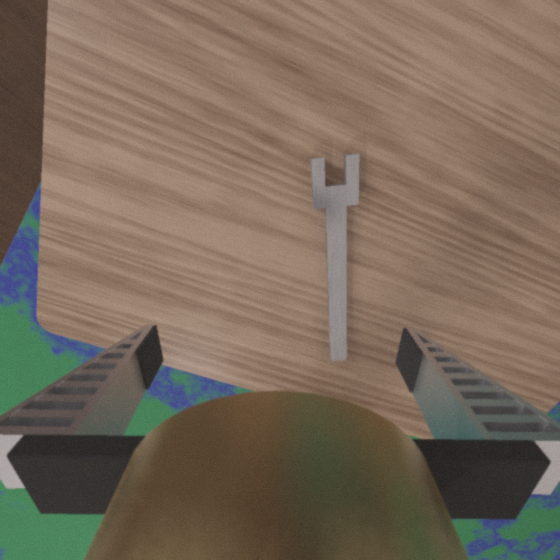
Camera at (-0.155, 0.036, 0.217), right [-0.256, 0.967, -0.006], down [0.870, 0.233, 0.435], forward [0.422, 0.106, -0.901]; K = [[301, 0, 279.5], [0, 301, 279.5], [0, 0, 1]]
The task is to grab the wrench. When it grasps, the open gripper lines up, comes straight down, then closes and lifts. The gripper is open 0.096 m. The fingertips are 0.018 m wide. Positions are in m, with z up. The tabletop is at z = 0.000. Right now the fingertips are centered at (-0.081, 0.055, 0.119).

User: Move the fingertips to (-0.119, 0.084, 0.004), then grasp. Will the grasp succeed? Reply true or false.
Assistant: true

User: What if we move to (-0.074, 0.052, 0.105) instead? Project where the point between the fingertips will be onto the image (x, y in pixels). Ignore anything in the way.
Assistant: (268, 334)

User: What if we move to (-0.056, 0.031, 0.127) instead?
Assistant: (207, 391)

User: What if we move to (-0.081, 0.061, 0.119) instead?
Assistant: (294, 347)

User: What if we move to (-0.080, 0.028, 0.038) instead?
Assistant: (239, 257)
